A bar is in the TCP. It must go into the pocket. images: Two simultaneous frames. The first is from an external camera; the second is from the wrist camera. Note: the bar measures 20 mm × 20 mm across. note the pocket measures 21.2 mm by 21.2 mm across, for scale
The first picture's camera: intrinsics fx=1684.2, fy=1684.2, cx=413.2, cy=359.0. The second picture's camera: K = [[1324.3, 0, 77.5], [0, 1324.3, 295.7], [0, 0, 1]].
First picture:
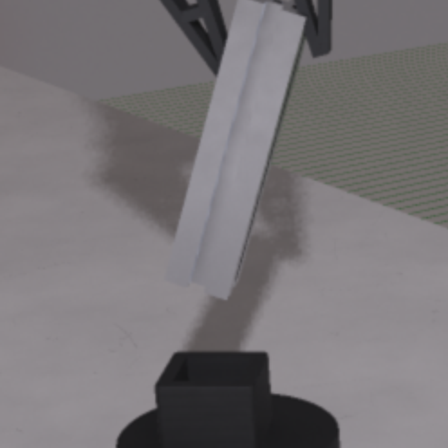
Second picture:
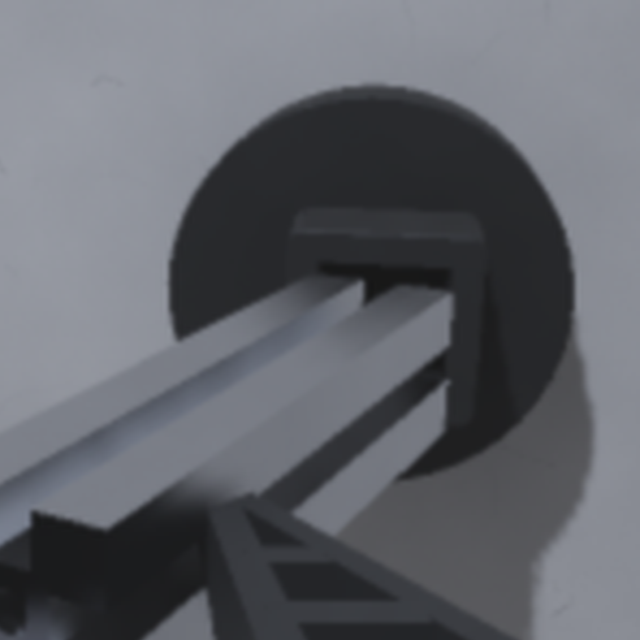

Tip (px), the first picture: (201, 280)
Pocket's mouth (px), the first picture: (212, 368)
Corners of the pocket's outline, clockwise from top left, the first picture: (186, 356), (251, 356), (239, 381), (172, 380)
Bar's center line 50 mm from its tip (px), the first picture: (243, 128)
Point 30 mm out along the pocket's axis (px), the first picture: (205, 279)
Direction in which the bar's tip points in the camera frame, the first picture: [-0.29, 0.89, 0.36]
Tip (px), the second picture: (377, 351)
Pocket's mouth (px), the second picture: (380, 328)
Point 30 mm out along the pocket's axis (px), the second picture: (375, 382)
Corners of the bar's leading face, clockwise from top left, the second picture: (313, 273), (452, 291), (443, 432), (308, 407)
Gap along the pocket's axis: 31.2 mm
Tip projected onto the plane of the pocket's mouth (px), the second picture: (382, 299)
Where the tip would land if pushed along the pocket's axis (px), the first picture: (209, 374)
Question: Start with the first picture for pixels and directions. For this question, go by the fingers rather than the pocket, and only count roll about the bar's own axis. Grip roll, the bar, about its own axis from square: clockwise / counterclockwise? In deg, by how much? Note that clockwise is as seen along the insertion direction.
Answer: 0°
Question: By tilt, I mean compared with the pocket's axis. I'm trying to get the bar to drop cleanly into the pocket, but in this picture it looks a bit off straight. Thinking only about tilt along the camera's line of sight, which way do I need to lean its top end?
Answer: Away from the camera
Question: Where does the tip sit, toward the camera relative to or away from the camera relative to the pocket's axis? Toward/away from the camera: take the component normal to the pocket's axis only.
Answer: Toward
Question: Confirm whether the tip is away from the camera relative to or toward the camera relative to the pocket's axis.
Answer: Toward
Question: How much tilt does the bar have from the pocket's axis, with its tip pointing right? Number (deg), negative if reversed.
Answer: -18
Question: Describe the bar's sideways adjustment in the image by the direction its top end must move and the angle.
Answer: Left, 18°
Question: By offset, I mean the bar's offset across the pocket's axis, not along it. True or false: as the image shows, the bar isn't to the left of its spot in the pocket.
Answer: False
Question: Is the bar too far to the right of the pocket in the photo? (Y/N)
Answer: N
